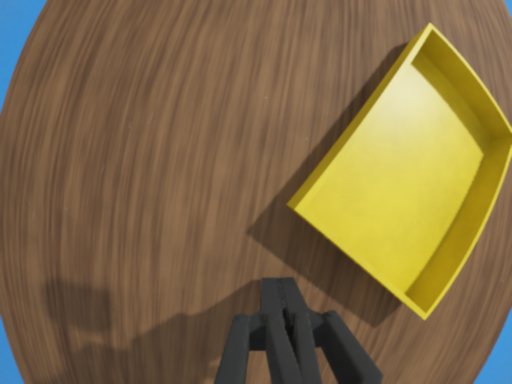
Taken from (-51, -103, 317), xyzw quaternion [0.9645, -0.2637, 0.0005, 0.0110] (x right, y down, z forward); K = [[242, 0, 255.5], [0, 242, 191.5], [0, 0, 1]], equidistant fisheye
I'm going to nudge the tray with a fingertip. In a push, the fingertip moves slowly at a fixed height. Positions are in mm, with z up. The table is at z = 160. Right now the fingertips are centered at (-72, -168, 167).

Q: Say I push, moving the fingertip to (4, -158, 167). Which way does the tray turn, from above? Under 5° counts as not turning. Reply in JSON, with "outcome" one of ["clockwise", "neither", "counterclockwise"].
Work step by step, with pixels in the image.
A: The push goes from (277, 288) to (366, 216).
In the image, it goes mostly right.
The center of mass is at (429, 163).
The push's line passes through the center of mass.
Pushing right, through the center of mass, slides it with almost no turn.
Answer: {"outcome": "neither"}
